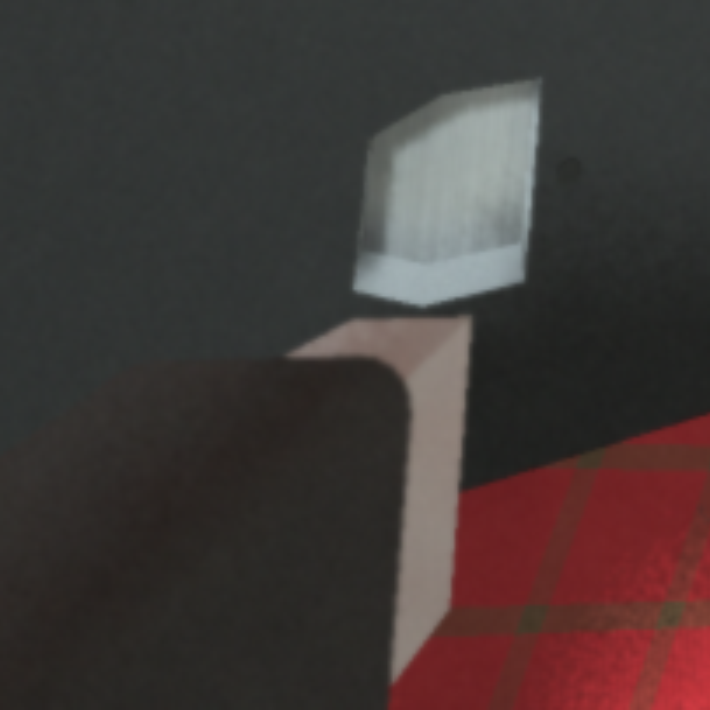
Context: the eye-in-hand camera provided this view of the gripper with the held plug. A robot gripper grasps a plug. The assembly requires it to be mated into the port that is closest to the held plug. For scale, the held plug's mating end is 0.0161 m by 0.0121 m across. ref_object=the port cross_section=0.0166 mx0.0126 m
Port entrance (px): (450, 195)
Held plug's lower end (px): (362, 460)
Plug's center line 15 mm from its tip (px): (149, 675)
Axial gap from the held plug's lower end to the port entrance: 34.5 mm
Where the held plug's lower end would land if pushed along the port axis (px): (393, 250)
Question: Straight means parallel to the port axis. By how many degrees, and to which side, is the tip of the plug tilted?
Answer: 30.2° to the right
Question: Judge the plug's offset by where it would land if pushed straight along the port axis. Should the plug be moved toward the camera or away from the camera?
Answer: toward the camera
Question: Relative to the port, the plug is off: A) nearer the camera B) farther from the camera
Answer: B
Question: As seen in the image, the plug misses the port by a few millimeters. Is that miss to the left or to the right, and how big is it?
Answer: To the left, 3.8 mm
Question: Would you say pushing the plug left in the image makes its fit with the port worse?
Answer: Yes
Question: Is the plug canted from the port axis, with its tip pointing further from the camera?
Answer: No
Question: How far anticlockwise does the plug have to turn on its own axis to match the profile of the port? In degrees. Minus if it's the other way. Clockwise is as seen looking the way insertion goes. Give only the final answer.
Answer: 0.0
